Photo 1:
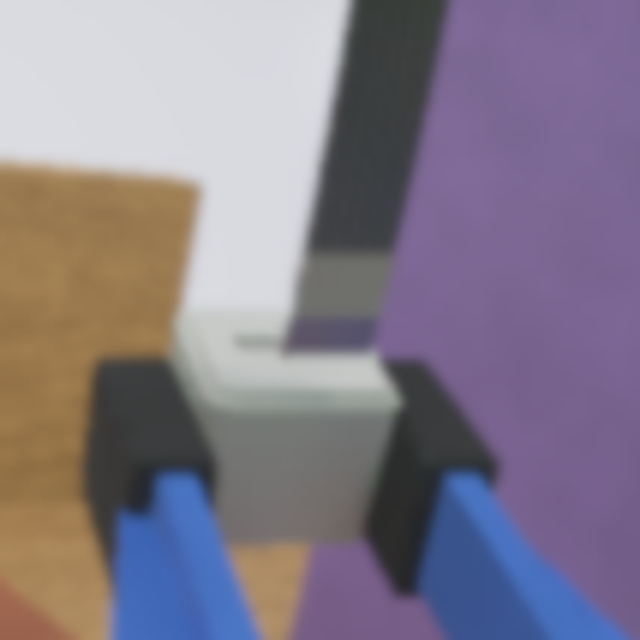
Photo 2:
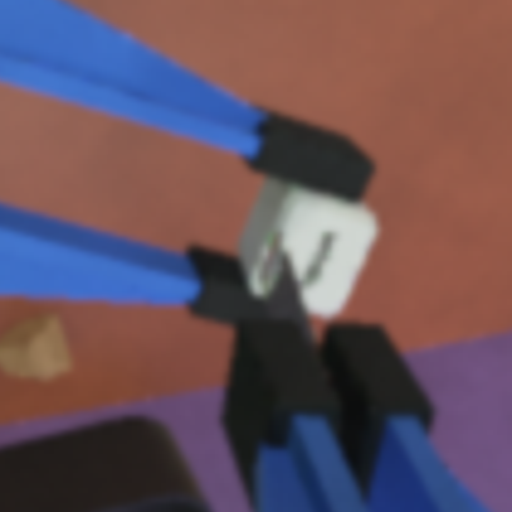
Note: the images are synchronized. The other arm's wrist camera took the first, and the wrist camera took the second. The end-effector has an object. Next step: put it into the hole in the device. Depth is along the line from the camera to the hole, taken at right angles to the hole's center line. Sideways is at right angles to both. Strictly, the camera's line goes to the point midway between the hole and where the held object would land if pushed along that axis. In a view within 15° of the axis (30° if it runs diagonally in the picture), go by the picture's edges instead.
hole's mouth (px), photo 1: (286, 342)
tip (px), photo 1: (325, 353)
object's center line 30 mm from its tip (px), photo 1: (395, 20)
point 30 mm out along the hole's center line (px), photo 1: (343, 22)
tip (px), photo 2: (270, 254)
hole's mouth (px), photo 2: (319, 260)
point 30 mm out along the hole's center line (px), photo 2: (364, 346)
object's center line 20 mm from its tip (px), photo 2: (284, 303)
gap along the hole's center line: 4.6 mm
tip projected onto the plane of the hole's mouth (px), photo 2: (265, 242)
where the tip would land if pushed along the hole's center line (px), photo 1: (314, 400)
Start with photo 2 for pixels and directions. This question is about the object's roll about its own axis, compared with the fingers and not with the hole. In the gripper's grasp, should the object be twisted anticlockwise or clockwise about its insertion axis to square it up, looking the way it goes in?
Anticlockwise
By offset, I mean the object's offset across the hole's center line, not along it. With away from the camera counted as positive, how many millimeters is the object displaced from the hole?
-6.7 mm
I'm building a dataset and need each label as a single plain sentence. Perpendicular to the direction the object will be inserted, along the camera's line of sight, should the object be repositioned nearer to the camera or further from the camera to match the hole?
It should be repositioned further from the camera.
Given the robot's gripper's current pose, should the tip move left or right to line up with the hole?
right
